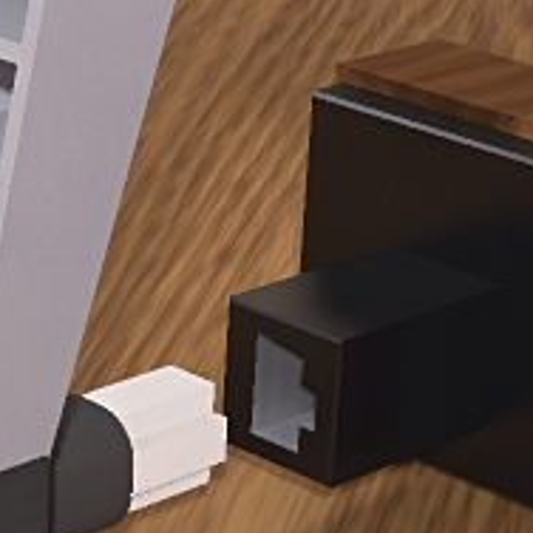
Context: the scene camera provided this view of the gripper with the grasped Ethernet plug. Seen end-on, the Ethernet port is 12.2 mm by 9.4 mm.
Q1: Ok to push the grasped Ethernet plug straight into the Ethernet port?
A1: Yes. It's lined up and straight, so guide it straight in.
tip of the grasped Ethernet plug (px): (191, 423)
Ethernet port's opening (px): (277, 393)
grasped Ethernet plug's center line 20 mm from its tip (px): (57, 471)
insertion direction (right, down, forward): [0.69, -0.28, 0.67]
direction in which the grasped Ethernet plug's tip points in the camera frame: [0.69, -0.29, 0.67]
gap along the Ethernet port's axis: 14 mm
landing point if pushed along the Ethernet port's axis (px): (277, 392)
